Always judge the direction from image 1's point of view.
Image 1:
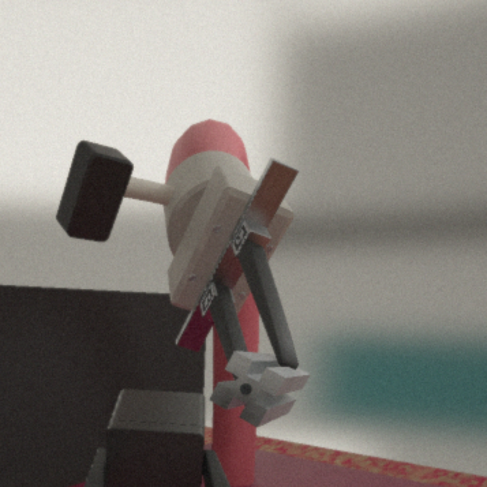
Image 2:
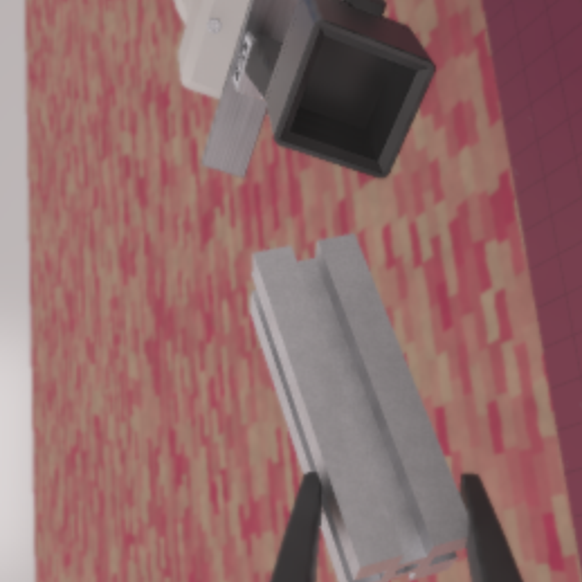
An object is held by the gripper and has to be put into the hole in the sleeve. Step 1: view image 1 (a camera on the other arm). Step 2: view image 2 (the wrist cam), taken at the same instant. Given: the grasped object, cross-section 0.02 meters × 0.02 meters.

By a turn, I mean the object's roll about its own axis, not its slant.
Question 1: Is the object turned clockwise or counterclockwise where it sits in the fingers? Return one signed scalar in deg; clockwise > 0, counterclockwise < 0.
-8
